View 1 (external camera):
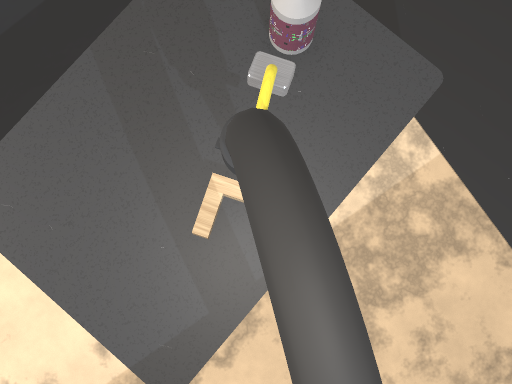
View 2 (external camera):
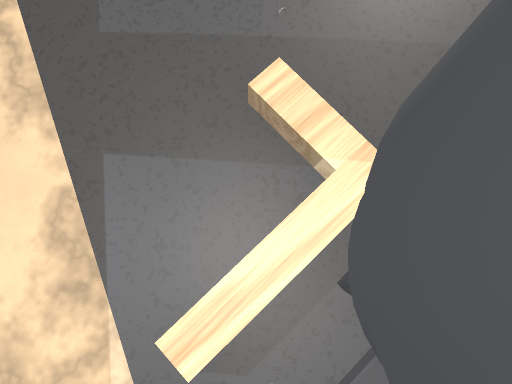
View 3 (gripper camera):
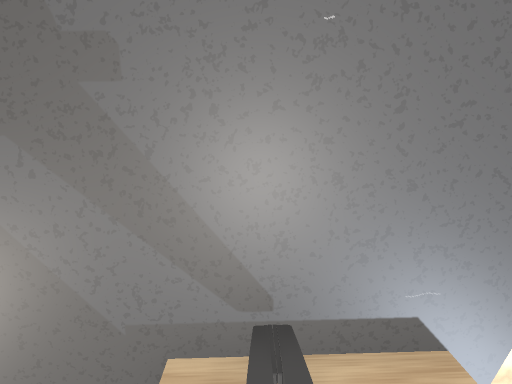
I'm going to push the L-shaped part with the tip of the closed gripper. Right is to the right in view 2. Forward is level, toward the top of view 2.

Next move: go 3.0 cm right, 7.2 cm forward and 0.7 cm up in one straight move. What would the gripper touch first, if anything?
The L-shaped part
